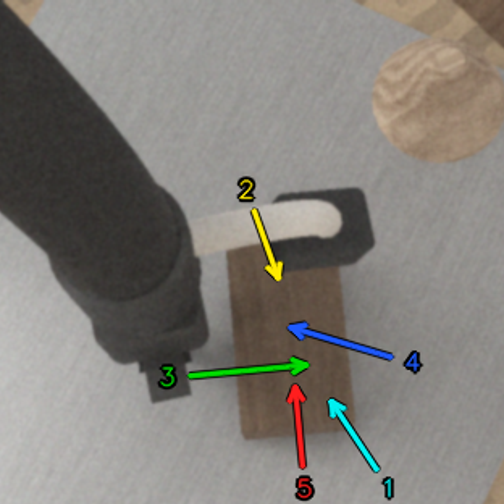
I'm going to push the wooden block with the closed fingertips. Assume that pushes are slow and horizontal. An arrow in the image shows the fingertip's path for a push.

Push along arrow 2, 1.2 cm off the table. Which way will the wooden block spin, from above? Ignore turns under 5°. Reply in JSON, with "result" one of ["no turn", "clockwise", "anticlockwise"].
{"result": "no turn"}
